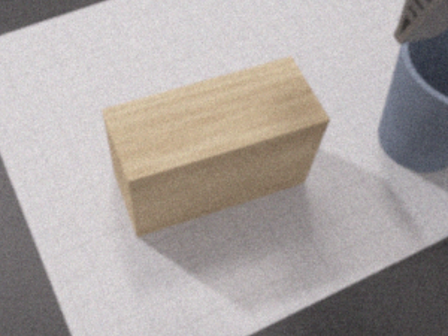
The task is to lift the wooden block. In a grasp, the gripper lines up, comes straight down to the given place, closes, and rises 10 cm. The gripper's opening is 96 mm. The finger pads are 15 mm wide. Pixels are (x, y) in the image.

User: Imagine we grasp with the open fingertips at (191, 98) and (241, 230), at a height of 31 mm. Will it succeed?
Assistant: Yes
